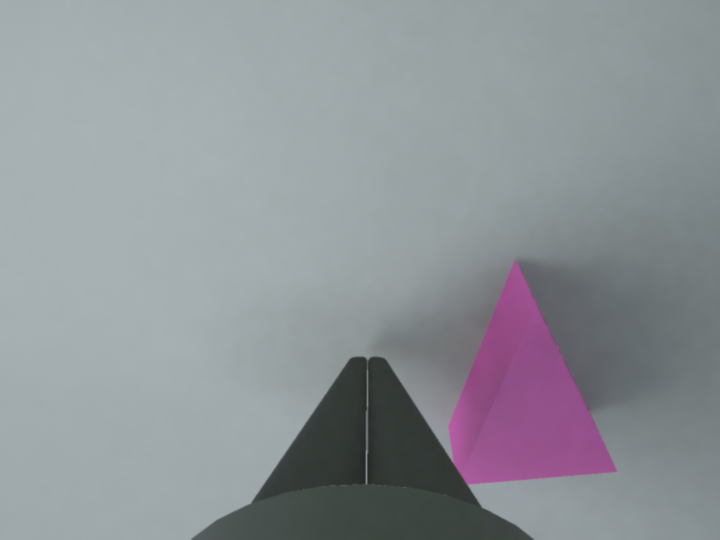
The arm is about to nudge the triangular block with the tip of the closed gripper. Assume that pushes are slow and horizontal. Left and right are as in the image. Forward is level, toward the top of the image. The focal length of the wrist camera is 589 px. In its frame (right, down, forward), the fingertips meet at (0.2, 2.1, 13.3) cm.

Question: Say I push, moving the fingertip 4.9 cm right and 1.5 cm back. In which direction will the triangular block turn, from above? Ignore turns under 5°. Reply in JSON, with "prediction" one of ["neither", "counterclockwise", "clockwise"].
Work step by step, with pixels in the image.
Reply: The push goes from (367, 362) to (574, 416).
In the image, it goes mostly right.
The center of mass is at (526, 398). Projected to the push's height, it's at (522, 387).
The push's line passes below the center of mass.
Pushing right, below the center of mass, turns it counterclockwise.
Answer: {"prediction": "counterclockwise"}

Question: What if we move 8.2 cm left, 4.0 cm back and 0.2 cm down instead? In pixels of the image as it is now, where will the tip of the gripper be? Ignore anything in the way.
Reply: (55, 475)

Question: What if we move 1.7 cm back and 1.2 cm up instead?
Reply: (366, 456)

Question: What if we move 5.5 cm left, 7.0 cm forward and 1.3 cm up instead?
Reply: (4, 40)
